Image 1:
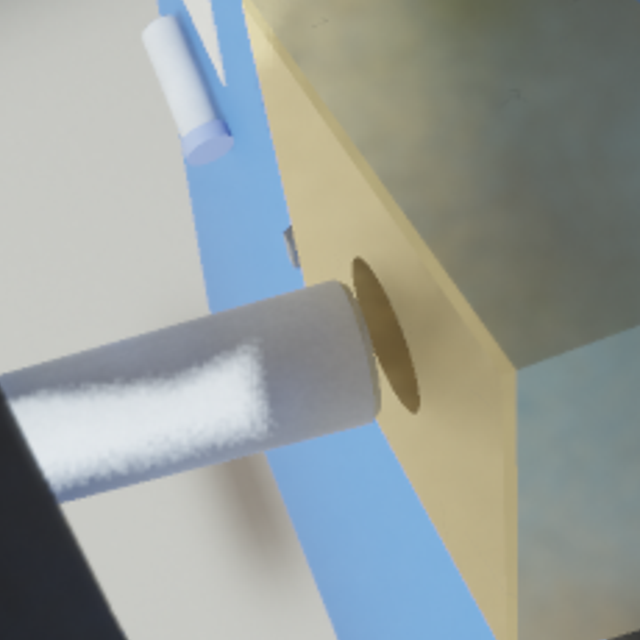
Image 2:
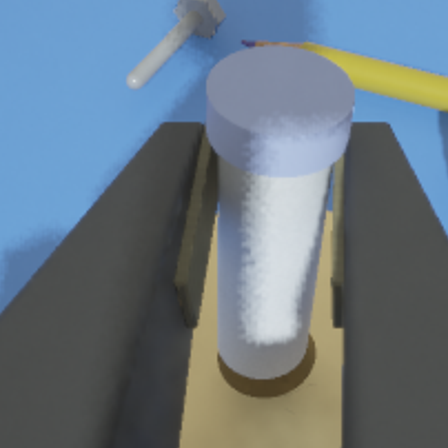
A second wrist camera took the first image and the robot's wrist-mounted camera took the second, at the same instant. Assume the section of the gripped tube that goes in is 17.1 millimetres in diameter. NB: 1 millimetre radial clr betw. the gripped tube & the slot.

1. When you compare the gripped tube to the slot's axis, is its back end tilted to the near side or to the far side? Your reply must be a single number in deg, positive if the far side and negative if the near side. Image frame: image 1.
-1
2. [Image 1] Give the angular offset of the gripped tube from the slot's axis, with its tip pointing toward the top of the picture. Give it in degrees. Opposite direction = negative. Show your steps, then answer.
Tip at [360, 349]
30 mm back along its center line: [106, 418]
If it were straight, that would be at [115, 443]
The difference has a component of 26.0 px toward the top of the picture
At about 8.33 px/mm, that's 26.0 / 8.33 = 3.1 mm
Its back end leans asin(3.1 / 30) = 6° that way, so its tip points toward the bottom of the picture
Answer: -6
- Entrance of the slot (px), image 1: [384, 335]
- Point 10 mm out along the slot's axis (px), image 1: [298, 368]
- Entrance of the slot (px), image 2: [267, 353]
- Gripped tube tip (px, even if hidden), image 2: [262, 343]
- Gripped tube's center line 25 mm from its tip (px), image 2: [268, 257]
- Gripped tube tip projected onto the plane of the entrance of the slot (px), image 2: [263, 351]
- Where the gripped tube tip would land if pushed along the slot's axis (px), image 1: [384, 340]
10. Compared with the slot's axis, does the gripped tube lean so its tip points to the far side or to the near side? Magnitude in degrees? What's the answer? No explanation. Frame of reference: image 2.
1° to the near side
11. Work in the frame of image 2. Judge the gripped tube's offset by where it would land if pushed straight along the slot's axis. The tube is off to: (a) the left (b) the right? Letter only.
a
